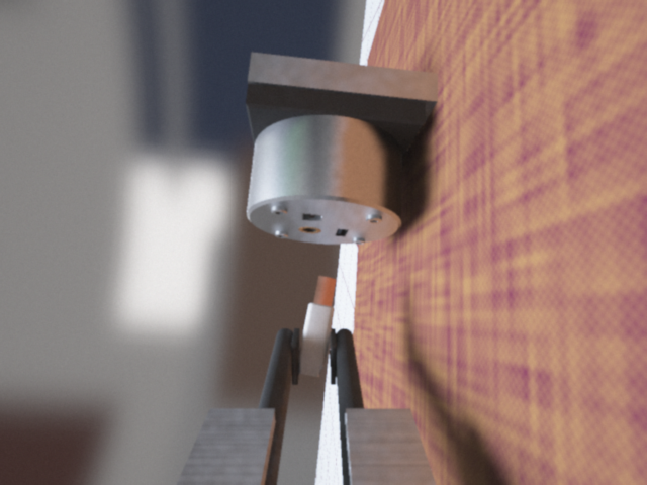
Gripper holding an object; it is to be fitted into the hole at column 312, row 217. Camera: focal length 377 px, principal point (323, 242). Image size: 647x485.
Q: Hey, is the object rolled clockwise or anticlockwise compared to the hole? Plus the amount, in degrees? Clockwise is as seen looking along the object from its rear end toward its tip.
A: Anticlockwise, 5°
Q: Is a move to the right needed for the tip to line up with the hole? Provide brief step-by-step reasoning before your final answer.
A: Tip at (327, 278), hole at (312, 217)
Gap along the axis ≈ 24.0 mm
Pushed straight in, it lands at (330, 224)
Its miss has a component of 19.2 px to the right
Scale that way ≈ 2.34 px/mm
Offset = 19.2 / 2.34 = 8.2 mm
So: No
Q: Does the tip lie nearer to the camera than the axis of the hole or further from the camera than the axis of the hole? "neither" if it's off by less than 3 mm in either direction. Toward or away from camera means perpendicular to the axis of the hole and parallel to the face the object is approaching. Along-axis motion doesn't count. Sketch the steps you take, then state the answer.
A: Tip at (327, 278), hole at (312, 217)
Gap along the axis ≈ 24.0 mm
Pushed straight in, it lands at (330, 224)
Its miss has a component of 5.3 px further from the camera
Scale that way ≈ 0.7 px/mm
Offset = 5.3 / 0.7 = 7.6 mm
So: Further
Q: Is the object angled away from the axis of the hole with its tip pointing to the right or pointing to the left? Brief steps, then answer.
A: Tip at (327, 278)
30 mm back along its center line: (313, 351)
If it were straight, that would be at (323, 352)
The difference has a component of 9.4 px to the left
At about 2.49 px/mm, that's 9.4 / 2.49 = 3.8 mm
Its rear end leans asin(3.8 / 30) = 7° that way, so its tip points to the right
So: Right
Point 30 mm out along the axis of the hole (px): (306, 289)
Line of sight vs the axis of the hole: 72°
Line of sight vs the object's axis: 79°
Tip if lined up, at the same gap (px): (307, 274)
